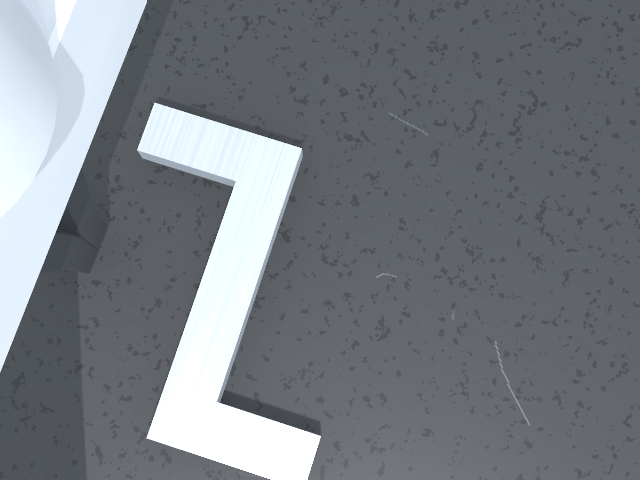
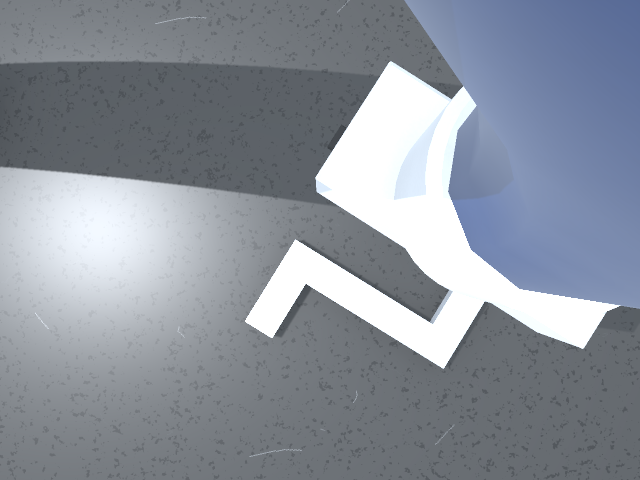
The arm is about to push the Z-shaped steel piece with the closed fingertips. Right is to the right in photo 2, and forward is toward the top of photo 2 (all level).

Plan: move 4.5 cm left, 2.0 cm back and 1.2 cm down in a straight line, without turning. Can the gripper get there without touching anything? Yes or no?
No
